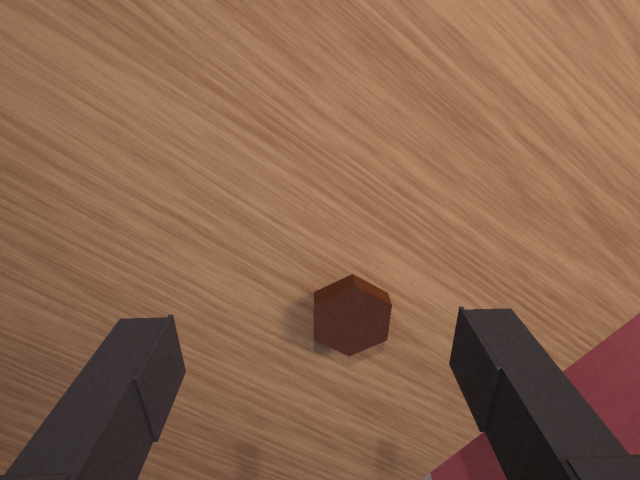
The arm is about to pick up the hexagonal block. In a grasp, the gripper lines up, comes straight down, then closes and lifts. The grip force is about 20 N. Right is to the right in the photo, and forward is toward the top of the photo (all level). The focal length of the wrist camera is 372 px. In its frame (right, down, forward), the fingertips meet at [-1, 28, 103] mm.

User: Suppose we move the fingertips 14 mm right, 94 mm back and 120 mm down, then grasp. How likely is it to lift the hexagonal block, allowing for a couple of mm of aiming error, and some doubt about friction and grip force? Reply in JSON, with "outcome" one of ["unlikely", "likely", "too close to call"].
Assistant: {"outcome": "likely"}

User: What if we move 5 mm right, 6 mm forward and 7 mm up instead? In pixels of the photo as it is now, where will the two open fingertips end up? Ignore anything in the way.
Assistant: [188, 343] and [487, 334]

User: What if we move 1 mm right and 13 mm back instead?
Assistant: [190, 379] and [449, 372]

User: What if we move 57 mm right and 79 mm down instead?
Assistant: [354, 227] and [514, 223]

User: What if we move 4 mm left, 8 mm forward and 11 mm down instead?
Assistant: [173, 296] and [431, 290]

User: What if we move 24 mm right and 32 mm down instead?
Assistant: [276, 281] and [488, 275]

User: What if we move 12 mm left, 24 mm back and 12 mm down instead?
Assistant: [168, 375] and [395, 369]

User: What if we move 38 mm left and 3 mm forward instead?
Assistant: [35, 337] and [315, 330]

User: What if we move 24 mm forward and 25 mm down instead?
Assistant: [192, 227] and [438, 221]
